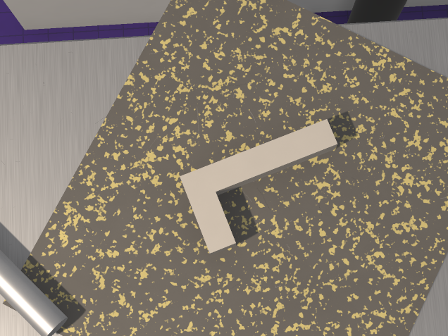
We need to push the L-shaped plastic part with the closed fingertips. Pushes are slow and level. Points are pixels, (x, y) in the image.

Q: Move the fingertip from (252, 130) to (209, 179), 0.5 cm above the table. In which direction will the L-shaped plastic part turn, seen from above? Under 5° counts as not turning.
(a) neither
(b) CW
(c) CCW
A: c
